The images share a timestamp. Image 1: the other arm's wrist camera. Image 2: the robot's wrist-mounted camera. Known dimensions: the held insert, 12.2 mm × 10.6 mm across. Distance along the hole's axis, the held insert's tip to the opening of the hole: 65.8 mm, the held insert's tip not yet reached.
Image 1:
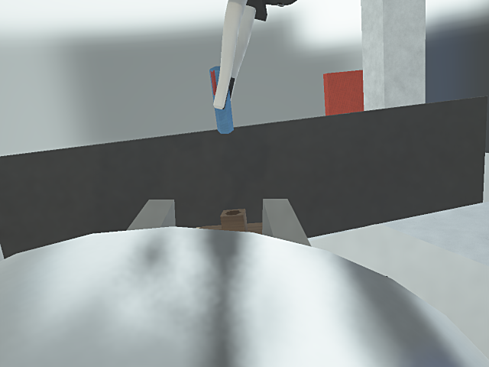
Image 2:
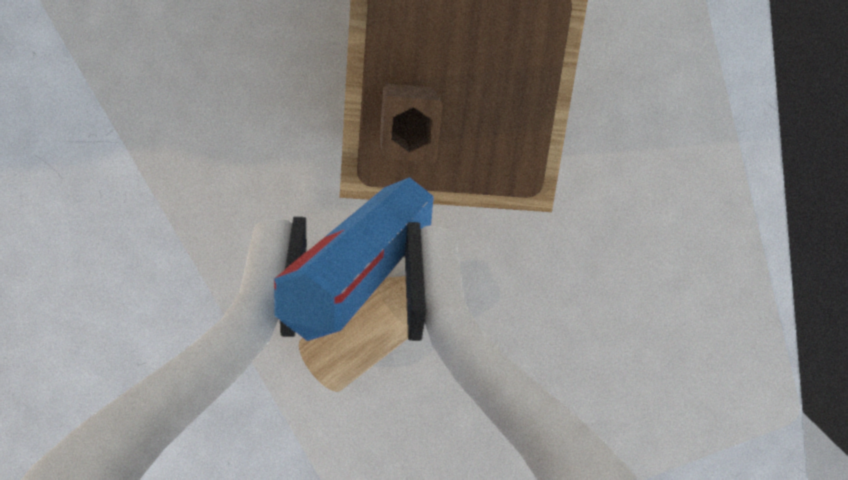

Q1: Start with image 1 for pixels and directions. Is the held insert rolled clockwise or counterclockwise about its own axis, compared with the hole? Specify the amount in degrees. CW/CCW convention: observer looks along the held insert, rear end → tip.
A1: 1.1° counterclockwise

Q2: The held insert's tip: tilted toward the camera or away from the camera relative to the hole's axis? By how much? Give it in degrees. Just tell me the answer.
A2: 21.6° away

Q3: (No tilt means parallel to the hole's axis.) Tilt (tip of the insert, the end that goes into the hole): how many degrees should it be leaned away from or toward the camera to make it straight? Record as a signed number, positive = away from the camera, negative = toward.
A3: -21.6°

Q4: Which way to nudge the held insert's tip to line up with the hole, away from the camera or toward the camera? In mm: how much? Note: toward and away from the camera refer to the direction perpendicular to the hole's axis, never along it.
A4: 4.8 mm away

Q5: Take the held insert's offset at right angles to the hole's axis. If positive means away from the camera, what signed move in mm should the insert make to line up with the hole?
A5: +4.8 mm
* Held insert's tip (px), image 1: (225, 131)
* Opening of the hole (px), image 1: (233, 212)
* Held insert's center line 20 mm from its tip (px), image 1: (222, 106)
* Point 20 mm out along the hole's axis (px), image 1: (230, 188)
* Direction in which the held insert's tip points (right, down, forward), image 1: [0.08, 0.82, 0.57]
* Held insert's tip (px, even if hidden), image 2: (408, 204)
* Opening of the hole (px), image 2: (411, 130)
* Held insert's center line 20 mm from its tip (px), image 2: (373, 239)
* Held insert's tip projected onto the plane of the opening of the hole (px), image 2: (396, 137)
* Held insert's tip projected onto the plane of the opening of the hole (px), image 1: (235, 214)

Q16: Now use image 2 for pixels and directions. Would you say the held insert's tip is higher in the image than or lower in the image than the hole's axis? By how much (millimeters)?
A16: 2.2 mm lower

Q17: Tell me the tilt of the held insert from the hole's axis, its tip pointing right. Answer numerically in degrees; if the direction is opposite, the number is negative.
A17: 21.5

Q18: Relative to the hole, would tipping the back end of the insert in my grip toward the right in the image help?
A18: Yes
